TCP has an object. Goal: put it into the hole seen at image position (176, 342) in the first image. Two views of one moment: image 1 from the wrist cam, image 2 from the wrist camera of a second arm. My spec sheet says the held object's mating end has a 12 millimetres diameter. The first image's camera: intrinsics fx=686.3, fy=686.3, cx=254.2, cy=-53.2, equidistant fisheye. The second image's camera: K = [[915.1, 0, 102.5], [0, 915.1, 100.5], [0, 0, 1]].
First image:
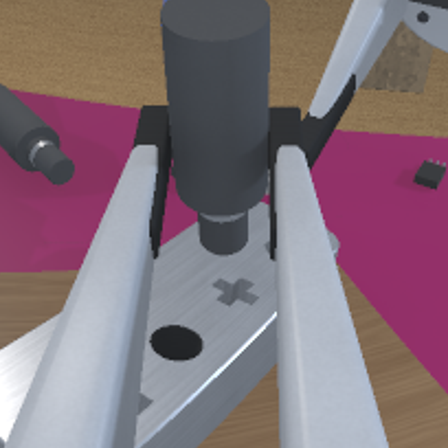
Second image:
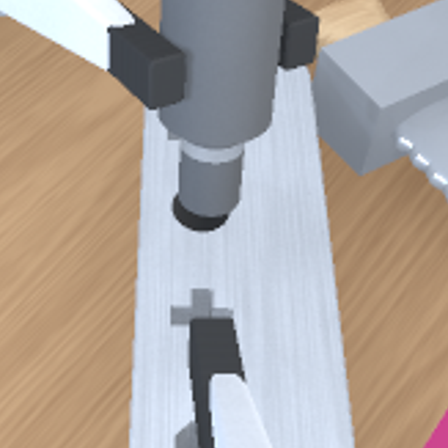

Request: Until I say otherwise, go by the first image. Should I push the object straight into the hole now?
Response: Not yet. Swing the object's top 8 degrees to the right and 15 degrees away from the viewer, pivoting on its tip. Shift the object 7.9 mm to the left and 13.6 mm toward the viewer. Then push it straight in.
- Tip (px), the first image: (224, 238)
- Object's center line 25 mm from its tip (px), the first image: (220, 166)
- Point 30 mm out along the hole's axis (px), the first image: (188, 250)
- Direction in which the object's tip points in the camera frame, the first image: [0.00, 0.90, 0.43]
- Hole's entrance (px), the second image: (201, 207)
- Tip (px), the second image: (208, 198)
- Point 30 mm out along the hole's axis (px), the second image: (210, 121)
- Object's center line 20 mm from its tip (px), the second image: (214, 111)
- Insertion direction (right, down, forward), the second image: [0.02, 0.67, 0.74]
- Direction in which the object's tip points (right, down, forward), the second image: [0.01, 0.85, 0.53]
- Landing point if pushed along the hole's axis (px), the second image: (200, 267)
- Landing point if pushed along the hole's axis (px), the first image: (212, 312)
